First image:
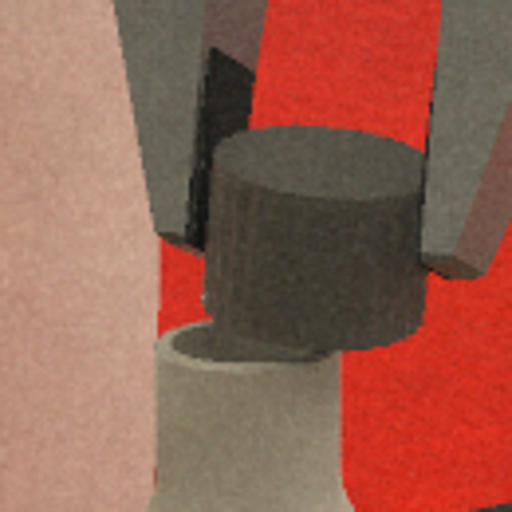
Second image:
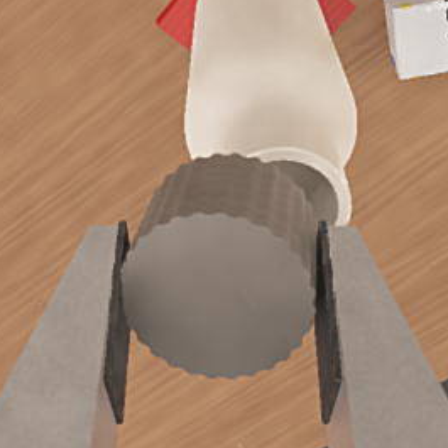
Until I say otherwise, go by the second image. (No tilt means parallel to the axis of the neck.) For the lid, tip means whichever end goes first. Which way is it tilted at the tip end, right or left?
right

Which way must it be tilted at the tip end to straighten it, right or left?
left

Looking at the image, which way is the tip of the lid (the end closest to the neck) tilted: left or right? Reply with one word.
right

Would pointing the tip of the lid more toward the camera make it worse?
No

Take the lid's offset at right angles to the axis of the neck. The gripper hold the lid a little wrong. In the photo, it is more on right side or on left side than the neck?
Left side

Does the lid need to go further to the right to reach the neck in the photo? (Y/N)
Y

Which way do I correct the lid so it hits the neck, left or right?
right
